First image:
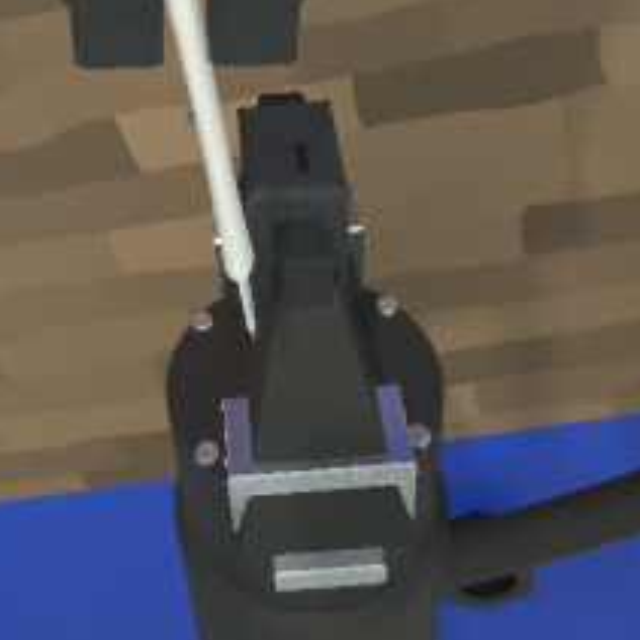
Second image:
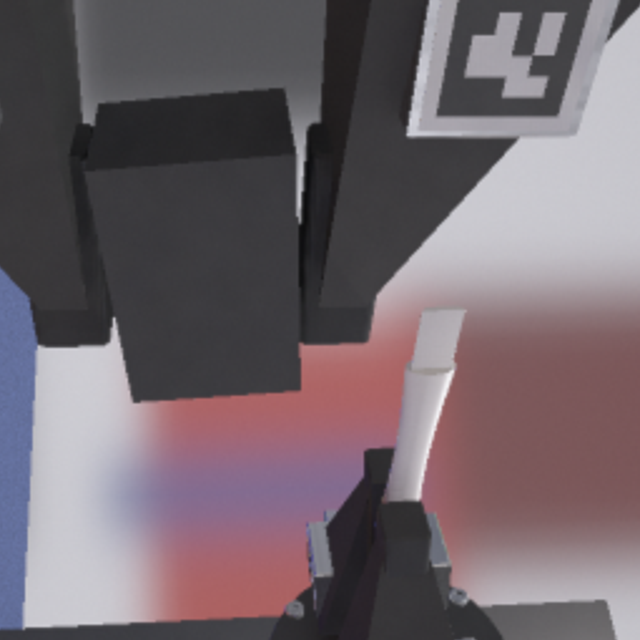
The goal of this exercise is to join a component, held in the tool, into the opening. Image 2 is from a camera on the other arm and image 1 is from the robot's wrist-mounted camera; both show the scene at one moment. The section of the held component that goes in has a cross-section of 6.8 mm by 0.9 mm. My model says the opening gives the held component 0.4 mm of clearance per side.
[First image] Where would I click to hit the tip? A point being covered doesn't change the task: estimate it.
[250, 315]
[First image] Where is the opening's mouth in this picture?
[300, 155]
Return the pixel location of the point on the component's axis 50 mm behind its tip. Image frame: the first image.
[194, 50]
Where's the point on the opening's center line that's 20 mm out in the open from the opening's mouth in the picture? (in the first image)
[297, 67]
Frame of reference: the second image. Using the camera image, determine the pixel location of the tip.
[443, 308]
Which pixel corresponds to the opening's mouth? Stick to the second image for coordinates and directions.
[238, 369]
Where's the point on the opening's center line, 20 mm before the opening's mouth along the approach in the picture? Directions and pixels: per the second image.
[245, 459]
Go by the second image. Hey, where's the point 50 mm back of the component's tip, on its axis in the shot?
[402, 493]
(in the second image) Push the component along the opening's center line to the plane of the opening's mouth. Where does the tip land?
[443, 306]
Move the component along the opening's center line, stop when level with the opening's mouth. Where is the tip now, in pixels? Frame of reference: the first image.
[250, 317]
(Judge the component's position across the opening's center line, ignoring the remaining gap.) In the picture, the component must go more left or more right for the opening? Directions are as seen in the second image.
More left
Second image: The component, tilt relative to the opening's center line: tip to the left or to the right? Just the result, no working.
Right
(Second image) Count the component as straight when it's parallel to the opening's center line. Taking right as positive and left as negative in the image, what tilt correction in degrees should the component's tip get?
-3°
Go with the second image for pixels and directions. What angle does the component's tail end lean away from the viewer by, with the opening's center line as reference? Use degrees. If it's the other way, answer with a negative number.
+4
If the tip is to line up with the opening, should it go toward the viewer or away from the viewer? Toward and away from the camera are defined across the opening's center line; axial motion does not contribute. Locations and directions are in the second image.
Toward
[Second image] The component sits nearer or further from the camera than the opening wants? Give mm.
Further, 15.8 mm.
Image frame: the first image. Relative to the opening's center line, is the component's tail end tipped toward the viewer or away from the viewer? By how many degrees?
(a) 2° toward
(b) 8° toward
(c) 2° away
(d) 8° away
c
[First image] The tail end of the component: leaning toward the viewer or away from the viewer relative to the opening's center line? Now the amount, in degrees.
Away, 2°
